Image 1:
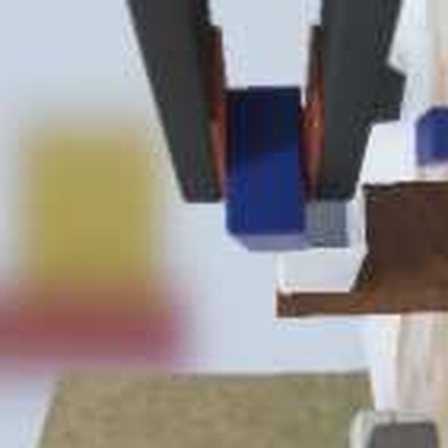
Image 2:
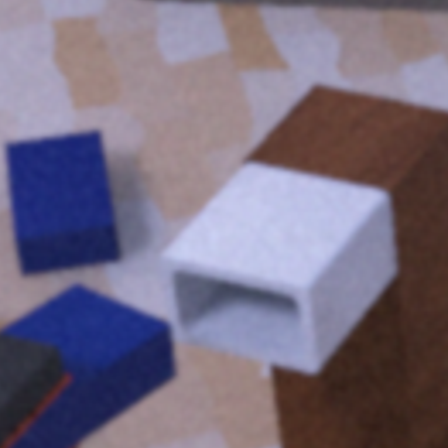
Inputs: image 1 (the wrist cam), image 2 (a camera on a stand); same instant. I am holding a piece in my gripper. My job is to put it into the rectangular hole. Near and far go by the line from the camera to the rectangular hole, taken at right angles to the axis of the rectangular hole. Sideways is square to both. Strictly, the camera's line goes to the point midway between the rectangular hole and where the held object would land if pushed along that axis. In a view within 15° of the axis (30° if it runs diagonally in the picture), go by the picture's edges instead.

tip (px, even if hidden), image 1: (277, 195)
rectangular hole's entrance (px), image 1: (321, 194)
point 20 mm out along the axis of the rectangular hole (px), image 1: (327, 155)
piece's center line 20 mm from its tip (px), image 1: (271, 177)
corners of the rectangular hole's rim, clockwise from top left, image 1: (287, 143), (349, 142), (355, 247), (290, 248)
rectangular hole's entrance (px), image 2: (238, 314)
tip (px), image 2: (128, 328)
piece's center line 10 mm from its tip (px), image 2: (82, 358)
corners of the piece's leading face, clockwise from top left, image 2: (80, 284), (171, 323), (177, 372), (86, 332)
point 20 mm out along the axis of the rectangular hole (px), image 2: (176, 386)
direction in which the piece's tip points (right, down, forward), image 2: [0.52, -0.45, 0.73]
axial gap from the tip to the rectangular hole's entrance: 19.6 mm
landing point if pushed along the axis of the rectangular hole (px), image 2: (190, 259)
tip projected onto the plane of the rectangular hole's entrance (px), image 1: (276, 229)
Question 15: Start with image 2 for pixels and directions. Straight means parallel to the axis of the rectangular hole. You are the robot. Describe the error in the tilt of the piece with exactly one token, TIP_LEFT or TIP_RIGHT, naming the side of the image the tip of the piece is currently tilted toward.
TIP_RIGHT
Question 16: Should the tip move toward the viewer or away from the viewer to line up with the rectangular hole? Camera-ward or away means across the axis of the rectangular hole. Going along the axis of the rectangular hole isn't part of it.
away
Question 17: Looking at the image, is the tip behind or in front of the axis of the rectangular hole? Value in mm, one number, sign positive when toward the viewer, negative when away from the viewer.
2.7
